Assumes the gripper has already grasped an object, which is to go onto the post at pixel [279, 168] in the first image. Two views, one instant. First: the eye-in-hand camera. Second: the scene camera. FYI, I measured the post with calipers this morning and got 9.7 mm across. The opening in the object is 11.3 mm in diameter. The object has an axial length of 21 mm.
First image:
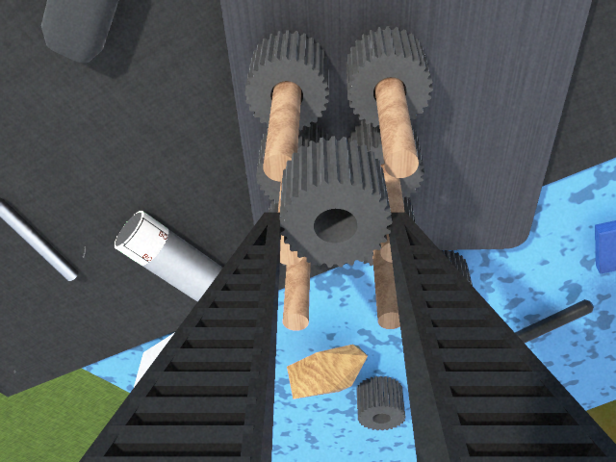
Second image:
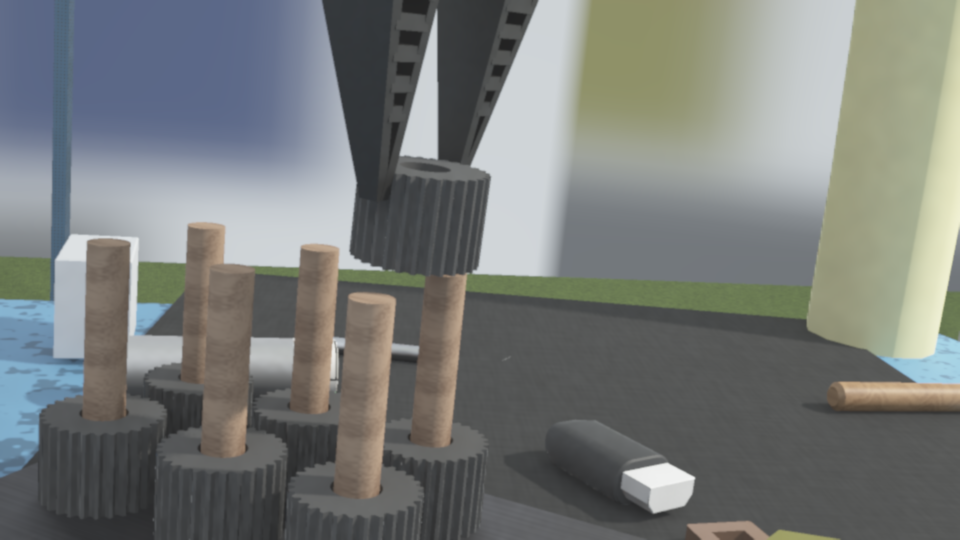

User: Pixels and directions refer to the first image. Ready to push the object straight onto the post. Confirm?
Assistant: No. Swing the object's back end 3° away from the camera, pivoting on its leading end. Move the object 15.4 mm left. Then push it straight on.
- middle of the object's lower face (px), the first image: (332, 180)
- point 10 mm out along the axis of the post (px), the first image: (277, 189)
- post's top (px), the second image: (446, 272)
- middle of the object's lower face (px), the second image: (414, 258)
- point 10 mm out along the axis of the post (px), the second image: (450, 230)
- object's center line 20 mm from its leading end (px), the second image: (425, 169)
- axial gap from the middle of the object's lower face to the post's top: 5.3 mm
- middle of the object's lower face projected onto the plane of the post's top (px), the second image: (412, 281)
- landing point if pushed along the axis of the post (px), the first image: (332, 169)
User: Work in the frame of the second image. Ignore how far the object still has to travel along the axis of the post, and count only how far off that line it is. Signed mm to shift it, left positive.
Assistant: -7.6 mm
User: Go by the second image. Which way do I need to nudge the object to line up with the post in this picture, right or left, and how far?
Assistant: Right, 7.6 mm
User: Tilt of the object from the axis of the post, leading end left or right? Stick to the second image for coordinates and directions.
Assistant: left
